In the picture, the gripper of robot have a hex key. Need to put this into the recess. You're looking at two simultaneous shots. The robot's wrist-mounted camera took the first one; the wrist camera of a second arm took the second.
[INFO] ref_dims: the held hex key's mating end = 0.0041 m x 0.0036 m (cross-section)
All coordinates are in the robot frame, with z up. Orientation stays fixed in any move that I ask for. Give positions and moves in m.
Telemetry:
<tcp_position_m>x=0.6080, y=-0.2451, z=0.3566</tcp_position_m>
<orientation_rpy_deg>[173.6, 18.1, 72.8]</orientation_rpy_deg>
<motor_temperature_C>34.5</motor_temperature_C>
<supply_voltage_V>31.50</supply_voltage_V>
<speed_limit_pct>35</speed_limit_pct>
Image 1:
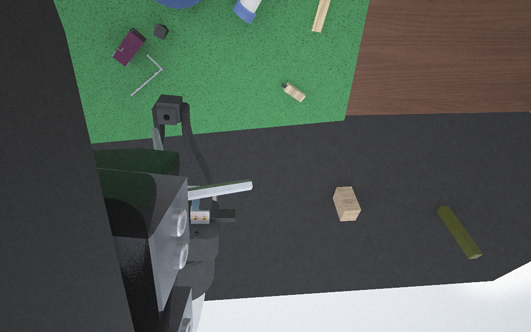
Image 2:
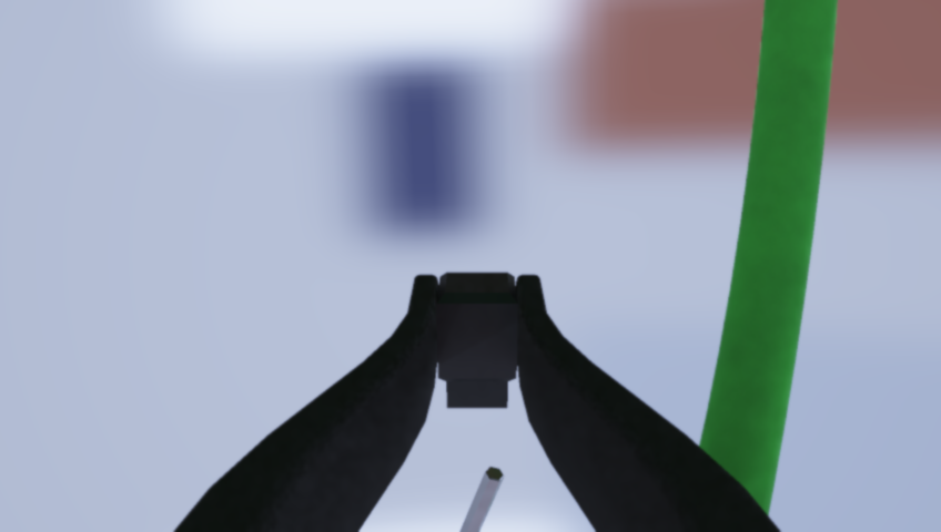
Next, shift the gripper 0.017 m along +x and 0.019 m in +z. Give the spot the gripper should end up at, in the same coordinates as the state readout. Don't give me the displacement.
x=0.6250, y=-0.2451, z=0.3756
